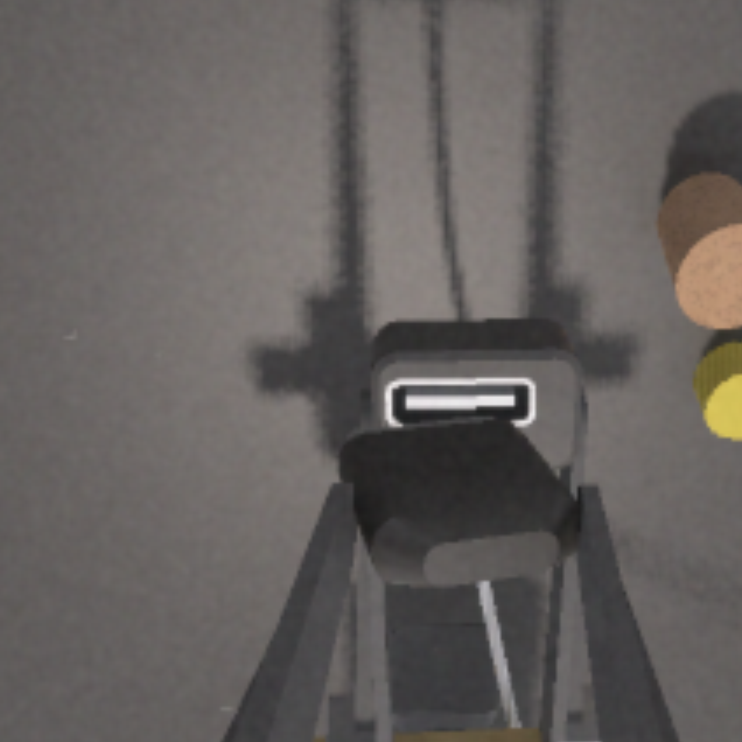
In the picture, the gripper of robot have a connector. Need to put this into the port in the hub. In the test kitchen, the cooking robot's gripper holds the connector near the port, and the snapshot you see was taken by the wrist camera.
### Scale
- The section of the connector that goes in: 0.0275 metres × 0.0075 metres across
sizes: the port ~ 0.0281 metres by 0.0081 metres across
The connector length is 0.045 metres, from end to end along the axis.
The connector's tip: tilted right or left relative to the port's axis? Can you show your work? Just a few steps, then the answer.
Tip at [423, 440]
30 mm back along its center line: [465, 513]
If it were straight, that would be at [427, 513]
The difference has a component of 37.6 px right
At about 6.26 px/mm, that's 37.6 / 6.26 = 6.0 mm
Its tail end leans asin(6.0 / 30) = 12° that way, so its tip points left
So: left

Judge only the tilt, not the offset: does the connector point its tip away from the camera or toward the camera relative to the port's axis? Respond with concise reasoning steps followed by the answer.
Tip at [423, 440]
30 mm back along its center line: [465, 513]
If it were straight, that would be at [427, 513]
The difference has a component of 5.3 px away from the camera
At about 5.59 px/mm, that's 5.3 / 5.59 = 0.9 mm
Its tail end leans asin(0.9 / 30) = 2° that way, so its tip points toward the camera
So: toward

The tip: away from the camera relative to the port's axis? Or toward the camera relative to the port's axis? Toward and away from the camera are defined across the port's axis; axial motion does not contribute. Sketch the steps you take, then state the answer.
Tip at [423, 440], port at [461, 403]
Gap along the axis ≈ 21.6 mm
Pushed straight in, it lands at [420, 399]
Its miss has a component of 8.4 px toward the camera
Scale that way ≈ 4.67 px/mm
Offset = 8.4 / 4.67 = 1.8 mm
So: toward

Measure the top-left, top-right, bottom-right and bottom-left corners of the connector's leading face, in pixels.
[347, 429], [495, 414], [494, 451], [350, 467]

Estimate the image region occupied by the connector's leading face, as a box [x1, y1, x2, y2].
[347, 414, 495, 467]

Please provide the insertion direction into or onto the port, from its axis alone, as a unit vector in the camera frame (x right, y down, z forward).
[-0.08, -0.47, 0.88]

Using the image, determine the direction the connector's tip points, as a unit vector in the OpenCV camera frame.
[-0.28, -0.47, 0.84]
